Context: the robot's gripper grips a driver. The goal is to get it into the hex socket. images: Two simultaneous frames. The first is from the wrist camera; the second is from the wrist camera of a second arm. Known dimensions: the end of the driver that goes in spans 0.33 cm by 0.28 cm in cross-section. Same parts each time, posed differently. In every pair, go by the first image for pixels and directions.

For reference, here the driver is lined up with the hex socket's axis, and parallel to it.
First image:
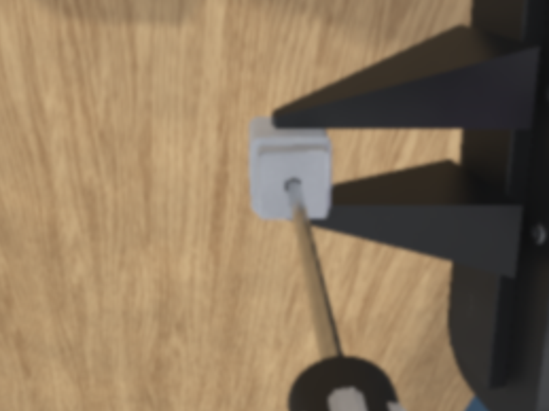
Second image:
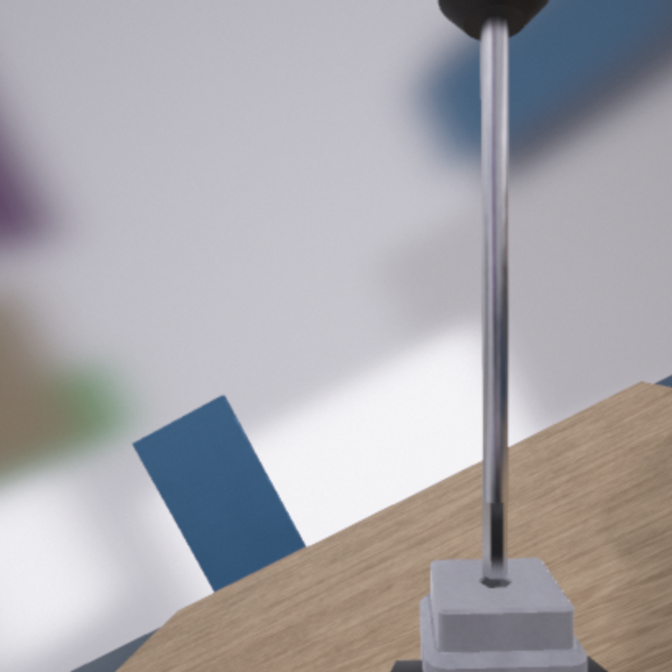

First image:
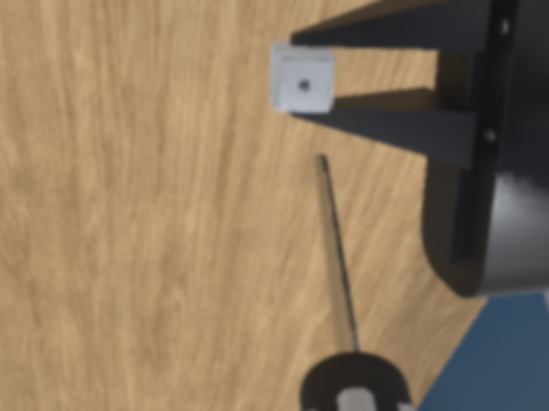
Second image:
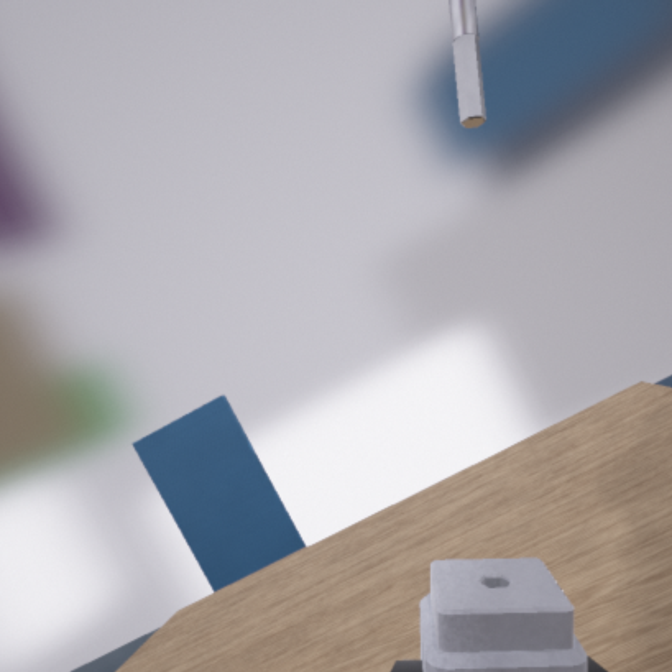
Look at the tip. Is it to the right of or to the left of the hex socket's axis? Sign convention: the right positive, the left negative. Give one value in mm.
-2.4

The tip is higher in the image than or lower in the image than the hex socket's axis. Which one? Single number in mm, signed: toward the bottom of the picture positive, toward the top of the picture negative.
2.2

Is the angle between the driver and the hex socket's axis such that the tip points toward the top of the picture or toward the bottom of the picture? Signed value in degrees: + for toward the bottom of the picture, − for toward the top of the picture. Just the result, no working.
-4.6

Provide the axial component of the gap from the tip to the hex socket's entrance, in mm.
57.6
